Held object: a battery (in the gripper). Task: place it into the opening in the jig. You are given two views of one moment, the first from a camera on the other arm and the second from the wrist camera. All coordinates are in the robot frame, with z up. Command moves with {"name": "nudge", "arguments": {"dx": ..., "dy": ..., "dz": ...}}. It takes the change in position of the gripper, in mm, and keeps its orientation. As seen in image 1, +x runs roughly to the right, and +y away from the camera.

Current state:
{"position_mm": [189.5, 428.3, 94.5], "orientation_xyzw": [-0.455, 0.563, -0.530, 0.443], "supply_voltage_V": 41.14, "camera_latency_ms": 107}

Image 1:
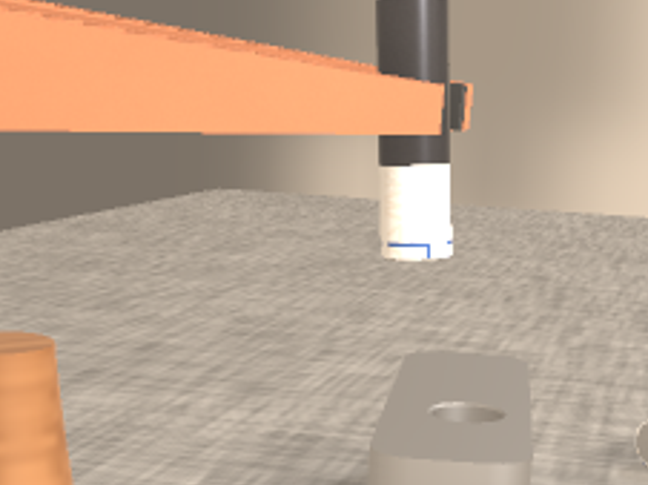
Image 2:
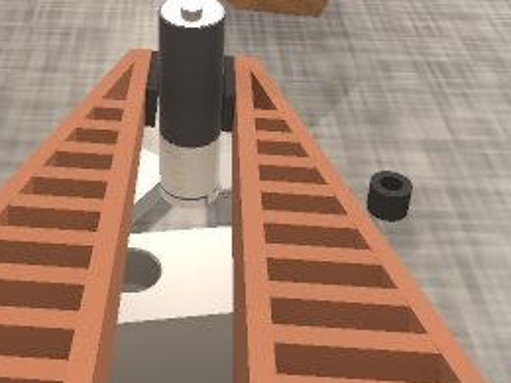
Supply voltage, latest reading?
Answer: 41.14 V
